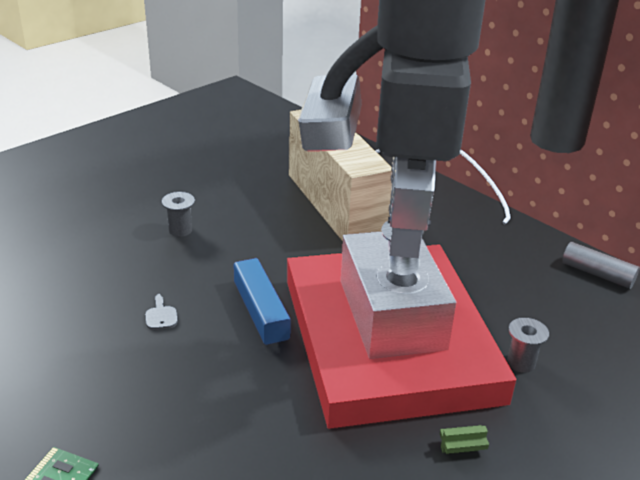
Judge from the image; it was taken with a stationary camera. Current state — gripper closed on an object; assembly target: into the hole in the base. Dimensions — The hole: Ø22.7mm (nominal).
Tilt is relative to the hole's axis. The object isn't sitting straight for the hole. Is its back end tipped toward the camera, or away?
Toward
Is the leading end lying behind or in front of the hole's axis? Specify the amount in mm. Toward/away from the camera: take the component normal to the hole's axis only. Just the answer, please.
1.1 mm in front
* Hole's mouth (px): (402, 276)
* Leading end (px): (404, 265)
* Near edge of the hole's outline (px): (401, 285)
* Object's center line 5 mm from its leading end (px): (404, 260)
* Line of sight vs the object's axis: 51°
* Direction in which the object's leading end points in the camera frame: [0.09, 0.79, 0.60]
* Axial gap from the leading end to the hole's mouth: 11.3 mm
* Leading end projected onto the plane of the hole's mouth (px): (402, 277)
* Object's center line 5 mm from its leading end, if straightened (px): (404, 259)
